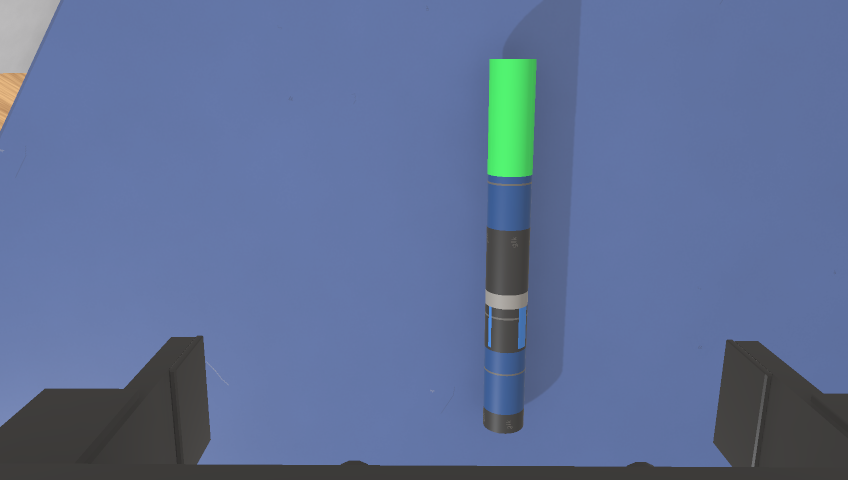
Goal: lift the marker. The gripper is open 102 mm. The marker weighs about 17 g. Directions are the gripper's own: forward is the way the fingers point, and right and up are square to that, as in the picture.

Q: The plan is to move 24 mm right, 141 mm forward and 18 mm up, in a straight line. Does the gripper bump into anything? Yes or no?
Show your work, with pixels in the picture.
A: Path of the gripper's tip: (464, 390) to (502, 185)
Height above the table: 128 mm to -13 mm
After 132 mm, a finger hits the table at (640, 166).
Answer: Yes
